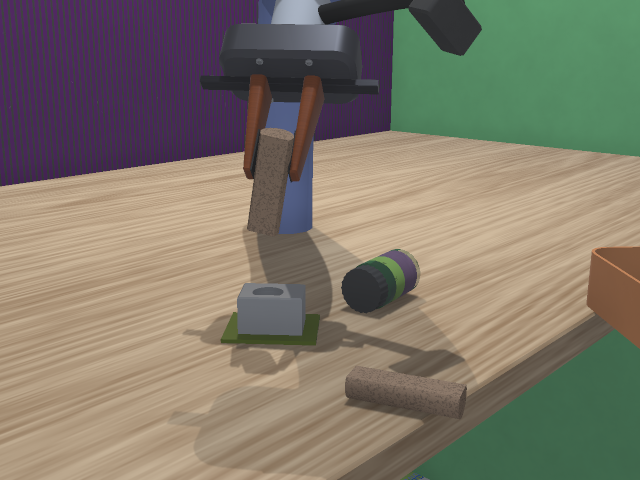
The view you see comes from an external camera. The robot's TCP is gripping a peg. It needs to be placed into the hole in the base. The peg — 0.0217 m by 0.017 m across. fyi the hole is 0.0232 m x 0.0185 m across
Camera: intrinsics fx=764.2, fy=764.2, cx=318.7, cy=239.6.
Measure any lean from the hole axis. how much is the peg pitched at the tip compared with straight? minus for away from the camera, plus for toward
-14°
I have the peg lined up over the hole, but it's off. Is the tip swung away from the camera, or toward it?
Away from the camera.
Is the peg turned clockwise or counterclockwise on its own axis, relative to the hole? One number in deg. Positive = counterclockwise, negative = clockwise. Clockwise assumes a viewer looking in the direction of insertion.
-7
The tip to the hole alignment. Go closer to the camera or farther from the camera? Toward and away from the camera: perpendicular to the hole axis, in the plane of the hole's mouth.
Farther
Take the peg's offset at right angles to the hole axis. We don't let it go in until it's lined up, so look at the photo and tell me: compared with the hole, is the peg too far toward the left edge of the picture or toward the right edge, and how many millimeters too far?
Toward the left edge, 2.9 mm
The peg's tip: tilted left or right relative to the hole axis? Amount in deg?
Left, 8°
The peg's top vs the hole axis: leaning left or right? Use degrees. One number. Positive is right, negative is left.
+8
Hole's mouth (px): (268, 292)
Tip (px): (263, 229)
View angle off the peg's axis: 62°
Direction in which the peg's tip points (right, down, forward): [-0.16, 0.87, 0.47]
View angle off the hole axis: 71°
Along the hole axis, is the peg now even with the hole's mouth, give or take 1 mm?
No
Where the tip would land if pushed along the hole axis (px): (264, 309)
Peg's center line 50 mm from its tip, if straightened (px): (262, 156)
